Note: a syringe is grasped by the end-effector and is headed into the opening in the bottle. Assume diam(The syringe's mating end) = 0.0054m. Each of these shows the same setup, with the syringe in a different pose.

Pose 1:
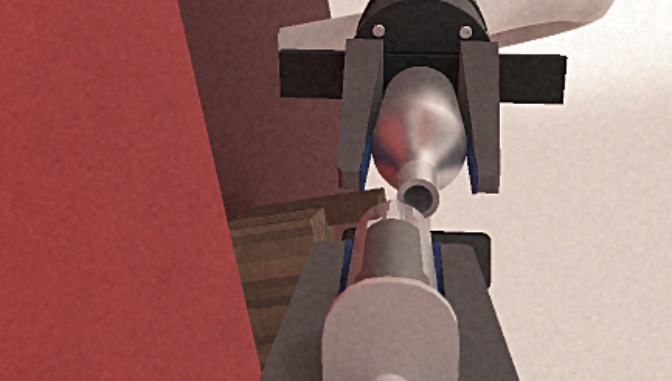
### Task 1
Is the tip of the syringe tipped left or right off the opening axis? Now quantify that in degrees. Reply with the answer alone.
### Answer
2 degrees left

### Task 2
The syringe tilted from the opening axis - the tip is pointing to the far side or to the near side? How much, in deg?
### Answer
1 degree to the far side

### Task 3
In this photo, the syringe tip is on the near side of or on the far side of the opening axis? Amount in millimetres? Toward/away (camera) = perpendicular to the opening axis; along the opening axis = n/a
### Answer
0 mm

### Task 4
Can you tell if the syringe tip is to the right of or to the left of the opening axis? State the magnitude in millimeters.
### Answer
5 mm left

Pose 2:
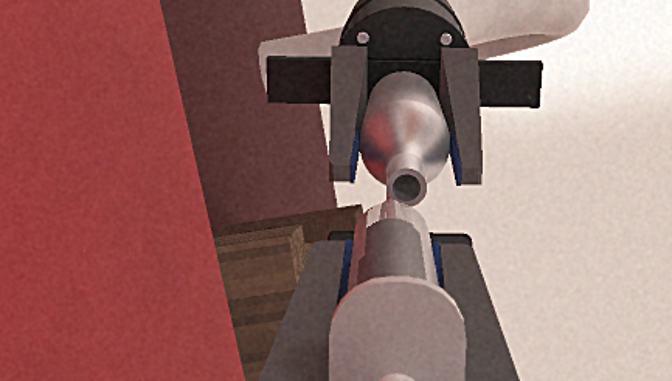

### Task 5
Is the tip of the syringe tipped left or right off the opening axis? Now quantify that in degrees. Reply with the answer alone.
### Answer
1 degree left

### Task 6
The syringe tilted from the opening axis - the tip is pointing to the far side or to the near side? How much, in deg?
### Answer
0 degrees

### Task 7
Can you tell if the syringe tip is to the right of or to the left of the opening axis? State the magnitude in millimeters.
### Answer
4 mm left

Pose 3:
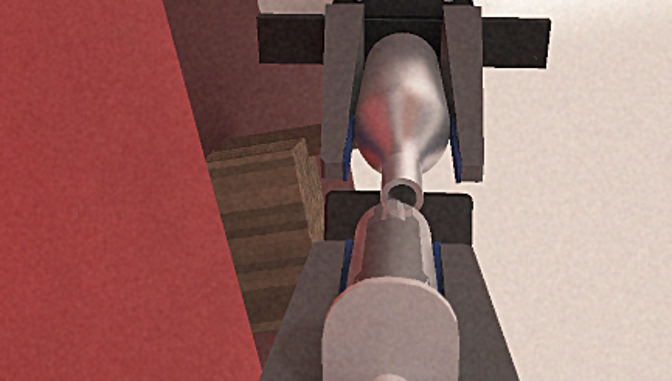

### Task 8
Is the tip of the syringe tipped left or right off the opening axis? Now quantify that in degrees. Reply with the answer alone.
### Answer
0 degrees

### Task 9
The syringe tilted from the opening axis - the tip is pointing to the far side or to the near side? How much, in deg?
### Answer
8 degrees to the far side

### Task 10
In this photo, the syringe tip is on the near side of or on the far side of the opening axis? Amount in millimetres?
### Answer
0 mm

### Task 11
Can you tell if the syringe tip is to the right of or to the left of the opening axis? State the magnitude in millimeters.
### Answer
2 mm left

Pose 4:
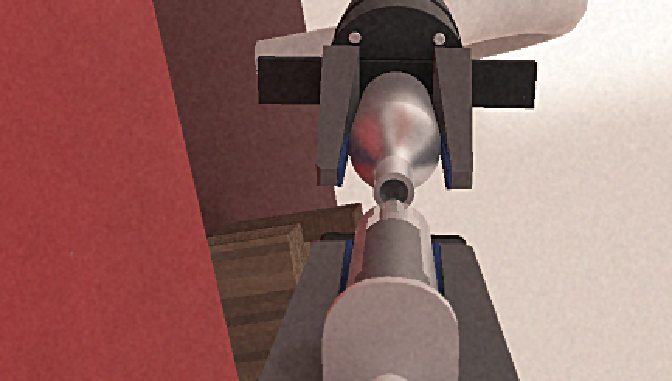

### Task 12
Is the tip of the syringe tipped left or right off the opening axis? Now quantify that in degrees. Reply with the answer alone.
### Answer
0 degrees

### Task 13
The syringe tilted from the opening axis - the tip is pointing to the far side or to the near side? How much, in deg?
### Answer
0 degrees

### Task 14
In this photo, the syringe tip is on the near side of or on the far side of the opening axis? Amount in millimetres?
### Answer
0 mm

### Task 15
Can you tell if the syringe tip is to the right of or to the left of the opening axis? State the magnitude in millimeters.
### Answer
0 mm

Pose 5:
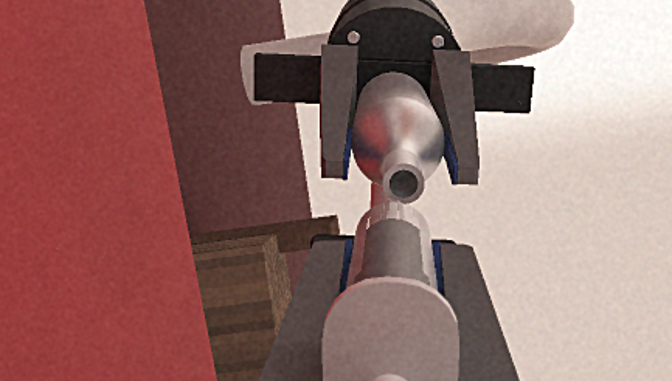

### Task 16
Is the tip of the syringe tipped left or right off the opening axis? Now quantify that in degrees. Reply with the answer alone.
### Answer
2 degrees right

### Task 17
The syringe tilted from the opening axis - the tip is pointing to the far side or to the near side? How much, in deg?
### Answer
1 degree to the near side

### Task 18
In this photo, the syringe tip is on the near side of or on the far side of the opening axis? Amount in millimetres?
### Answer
2 mm to the far side

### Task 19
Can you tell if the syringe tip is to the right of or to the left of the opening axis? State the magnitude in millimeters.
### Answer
3 mm left

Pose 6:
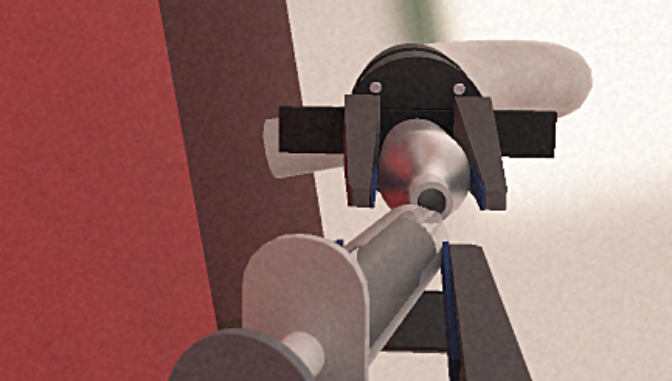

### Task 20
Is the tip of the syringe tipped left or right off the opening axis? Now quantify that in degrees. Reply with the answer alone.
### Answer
16 degrees right

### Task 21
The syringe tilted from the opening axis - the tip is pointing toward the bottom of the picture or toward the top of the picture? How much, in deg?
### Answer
3 degrees up

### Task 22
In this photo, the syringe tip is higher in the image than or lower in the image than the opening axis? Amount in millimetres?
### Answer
2 mm lower

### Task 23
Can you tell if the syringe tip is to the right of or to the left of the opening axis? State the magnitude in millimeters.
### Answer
0 mm
